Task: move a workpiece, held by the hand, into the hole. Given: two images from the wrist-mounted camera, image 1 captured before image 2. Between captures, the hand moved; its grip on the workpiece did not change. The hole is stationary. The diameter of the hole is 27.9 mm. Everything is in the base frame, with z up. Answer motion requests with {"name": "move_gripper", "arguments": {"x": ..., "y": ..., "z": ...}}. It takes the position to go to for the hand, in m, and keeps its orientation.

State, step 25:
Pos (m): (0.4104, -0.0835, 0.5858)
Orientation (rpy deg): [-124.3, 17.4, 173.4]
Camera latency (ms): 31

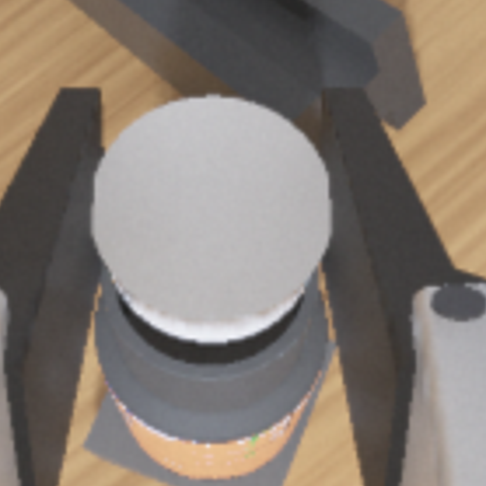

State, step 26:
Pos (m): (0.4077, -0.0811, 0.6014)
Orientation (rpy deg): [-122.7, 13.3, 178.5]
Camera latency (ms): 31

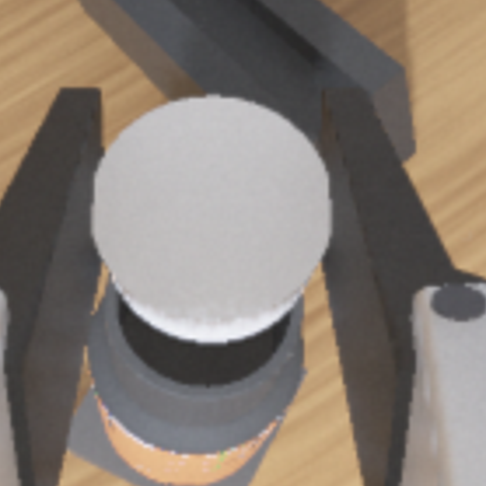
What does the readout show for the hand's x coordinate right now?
0.4077
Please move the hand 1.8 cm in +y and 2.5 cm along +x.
{"name": "move_gripper", "arguments": {"x": 0.4327, "y": -0.0631, "z": 0.6014}}
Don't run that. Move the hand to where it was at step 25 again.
{"name": "move_gripper", "arguments": {"x": 0.4104, "y": -0.0835, "z": 0.5858}}
